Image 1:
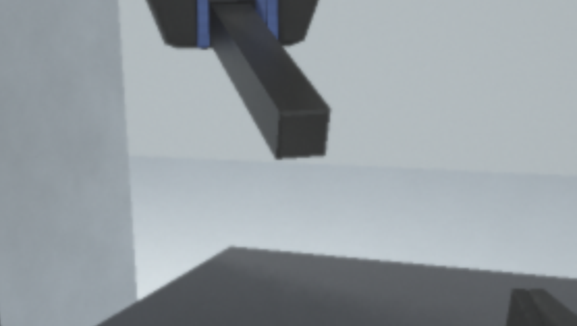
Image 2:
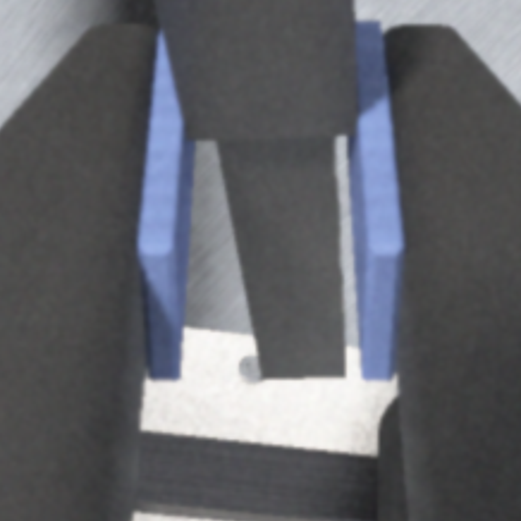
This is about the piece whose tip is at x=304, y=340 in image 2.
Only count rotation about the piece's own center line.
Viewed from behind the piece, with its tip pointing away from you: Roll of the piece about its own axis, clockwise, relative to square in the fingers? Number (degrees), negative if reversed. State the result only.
0
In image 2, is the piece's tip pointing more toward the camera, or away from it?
Away
